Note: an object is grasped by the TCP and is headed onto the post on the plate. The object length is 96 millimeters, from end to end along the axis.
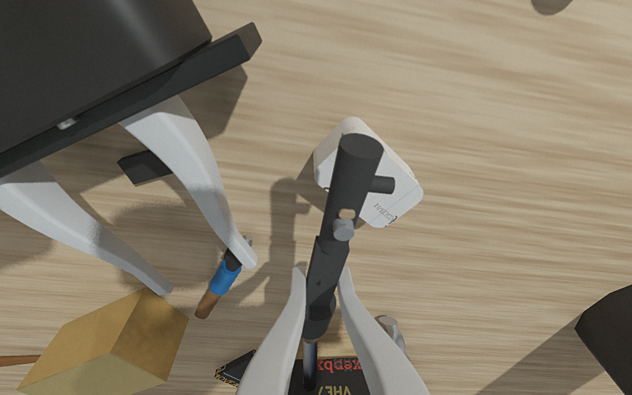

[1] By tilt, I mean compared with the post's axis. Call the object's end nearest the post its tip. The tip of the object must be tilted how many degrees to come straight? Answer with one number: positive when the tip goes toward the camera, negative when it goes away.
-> +8°
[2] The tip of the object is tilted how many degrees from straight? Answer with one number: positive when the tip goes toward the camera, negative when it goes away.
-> -8°
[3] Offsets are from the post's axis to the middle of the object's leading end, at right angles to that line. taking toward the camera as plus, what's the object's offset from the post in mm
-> +1.2 mm
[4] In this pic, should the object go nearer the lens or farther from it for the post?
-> Farther
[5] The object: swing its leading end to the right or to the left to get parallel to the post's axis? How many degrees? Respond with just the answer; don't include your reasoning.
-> Right, 8°
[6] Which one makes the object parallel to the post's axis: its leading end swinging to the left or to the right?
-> Right
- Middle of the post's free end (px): (310, 336)
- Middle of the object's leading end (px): (309, 319)
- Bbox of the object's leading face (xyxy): [290, 301, 328, 339]
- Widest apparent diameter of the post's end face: 15 px
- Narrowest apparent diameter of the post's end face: 15 px
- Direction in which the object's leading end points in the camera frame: [-0.15, 0.73, 0.67]
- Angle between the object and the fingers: 67°
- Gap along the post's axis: 16.0 mm
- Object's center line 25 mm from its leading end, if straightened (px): (309, 284)
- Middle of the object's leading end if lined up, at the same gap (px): (310, 317)
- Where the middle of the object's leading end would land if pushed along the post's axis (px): (309, 338)
